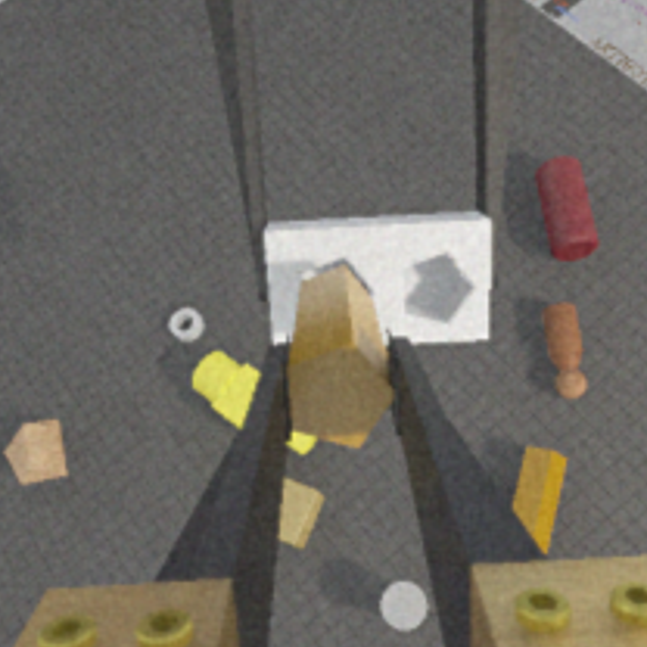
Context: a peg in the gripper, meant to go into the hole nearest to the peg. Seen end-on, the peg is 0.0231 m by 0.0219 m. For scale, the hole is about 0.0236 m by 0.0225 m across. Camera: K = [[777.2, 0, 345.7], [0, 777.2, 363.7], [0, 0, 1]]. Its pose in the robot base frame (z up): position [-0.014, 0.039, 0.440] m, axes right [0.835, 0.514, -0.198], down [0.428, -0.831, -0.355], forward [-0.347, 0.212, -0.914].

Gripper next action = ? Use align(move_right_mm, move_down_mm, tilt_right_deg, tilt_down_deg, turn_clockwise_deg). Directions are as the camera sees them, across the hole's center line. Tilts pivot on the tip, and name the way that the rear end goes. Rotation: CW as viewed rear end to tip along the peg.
align(0.0, 0.0, 0, 0, 0)
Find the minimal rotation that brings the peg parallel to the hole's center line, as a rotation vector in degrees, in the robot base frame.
[0, 0, 0]
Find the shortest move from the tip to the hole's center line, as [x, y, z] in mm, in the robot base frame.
[0.0, 0.0, 0.0]
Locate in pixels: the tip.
x=334, y=302
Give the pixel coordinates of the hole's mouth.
x=333, y=295
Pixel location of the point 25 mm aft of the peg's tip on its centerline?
x=335, y=323
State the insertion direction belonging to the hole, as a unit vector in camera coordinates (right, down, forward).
[-0.03, -0.31, 0.95]
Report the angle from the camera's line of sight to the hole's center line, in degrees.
13
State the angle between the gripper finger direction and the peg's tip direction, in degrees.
0
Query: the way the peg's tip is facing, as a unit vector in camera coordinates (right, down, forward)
[-0.02, -0.31, 0.95]
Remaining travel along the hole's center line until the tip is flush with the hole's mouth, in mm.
Unclear when looking along the axis: probably 6 to 32 mm. A look from the side would help.
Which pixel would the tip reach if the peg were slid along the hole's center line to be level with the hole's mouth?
x=333, y=295
